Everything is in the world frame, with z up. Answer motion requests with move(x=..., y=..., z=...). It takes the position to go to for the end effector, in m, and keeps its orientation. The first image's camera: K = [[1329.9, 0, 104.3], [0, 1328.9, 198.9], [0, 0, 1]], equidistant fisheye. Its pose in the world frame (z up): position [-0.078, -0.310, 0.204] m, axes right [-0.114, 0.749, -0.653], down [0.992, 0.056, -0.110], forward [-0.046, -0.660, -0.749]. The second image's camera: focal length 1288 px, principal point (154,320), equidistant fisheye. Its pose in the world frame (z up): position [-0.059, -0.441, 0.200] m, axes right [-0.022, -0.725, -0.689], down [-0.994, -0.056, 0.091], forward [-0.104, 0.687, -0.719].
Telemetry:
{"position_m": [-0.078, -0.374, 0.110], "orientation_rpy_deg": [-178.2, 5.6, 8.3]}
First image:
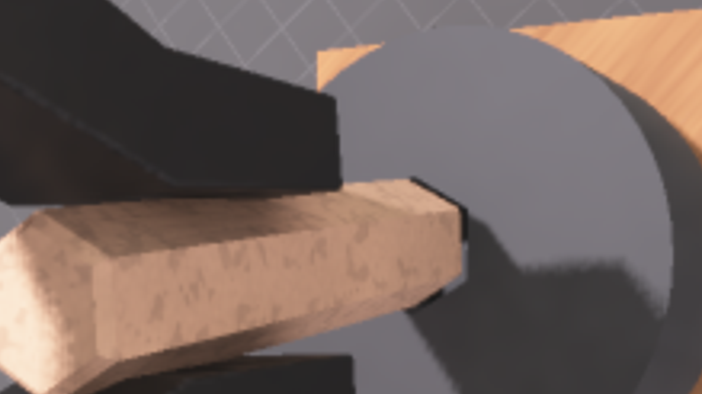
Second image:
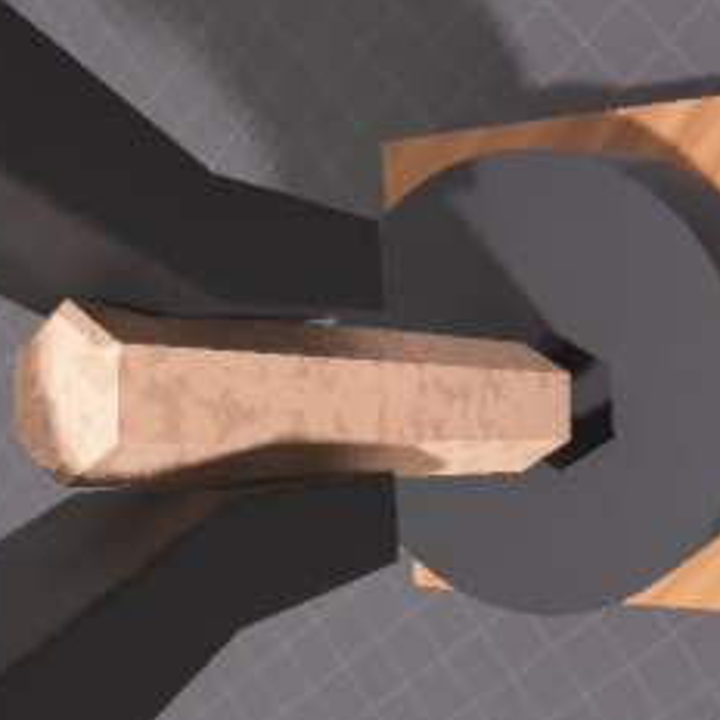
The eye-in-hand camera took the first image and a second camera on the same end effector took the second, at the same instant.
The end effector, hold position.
move(x=-0.078, y=-0.374, z=0.110)
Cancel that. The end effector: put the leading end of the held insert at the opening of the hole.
move(x=-0.078, y=-0.376, z=0.107)
